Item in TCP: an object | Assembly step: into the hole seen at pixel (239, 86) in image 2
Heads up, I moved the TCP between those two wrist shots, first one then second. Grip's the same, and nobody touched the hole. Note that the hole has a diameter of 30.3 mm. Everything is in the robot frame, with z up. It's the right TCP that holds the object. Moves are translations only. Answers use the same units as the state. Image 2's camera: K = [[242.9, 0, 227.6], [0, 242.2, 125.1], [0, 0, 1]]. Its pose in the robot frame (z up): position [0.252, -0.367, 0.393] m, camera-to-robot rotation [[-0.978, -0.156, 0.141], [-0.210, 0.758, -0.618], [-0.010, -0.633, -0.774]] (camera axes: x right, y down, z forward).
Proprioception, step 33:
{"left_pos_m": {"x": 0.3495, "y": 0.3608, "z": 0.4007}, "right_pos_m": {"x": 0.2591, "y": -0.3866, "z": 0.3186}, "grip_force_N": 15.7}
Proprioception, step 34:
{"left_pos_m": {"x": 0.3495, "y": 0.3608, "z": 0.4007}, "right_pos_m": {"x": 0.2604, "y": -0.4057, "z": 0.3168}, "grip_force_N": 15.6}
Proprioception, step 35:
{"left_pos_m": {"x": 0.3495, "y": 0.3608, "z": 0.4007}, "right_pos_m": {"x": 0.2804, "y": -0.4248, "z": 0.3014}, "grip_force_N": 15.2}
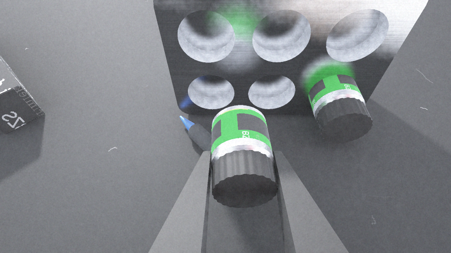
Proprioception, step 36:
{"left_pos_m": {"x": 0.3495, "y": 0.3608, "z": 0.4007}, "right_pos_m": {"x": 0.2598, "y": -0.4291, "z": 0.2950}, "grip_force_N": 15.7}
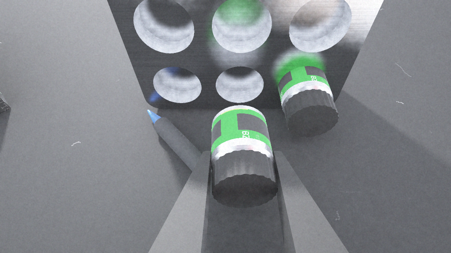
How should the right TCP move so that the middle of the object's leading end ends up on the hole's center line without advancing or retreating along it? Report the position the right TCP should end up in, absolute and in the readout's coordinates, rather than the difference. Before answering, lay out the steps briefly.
Now at {"x": 0.2598, "y": -0.4291, "z": 0.2950}
Move by {"x": -0.0013, "y": -0.0003, "z": -0.0016}
x: 0.2598 - 0.0013 = 0.2585
y: -0.4291 - 0.0003 = -0.4294
z: 0.2950 - 0.0016 = 0.2934
=> {"x": 0.2585, "y": -0.4294, "z": 0.2934}
